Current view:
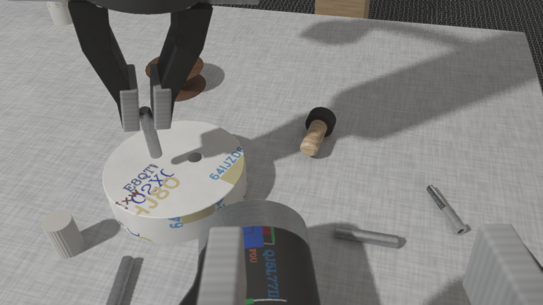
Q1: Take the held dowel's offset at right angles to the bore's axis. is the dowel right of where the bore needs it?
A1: no
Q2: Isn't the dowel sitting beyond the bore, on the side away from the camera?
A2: No
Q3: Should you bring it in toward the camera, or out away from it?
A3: Out away from it
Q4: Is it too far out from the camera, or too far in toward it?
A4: Too far in toward the camera, 2.9 mm.
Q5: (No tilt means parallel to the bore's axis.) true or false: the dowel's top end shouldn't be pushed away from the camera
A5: false
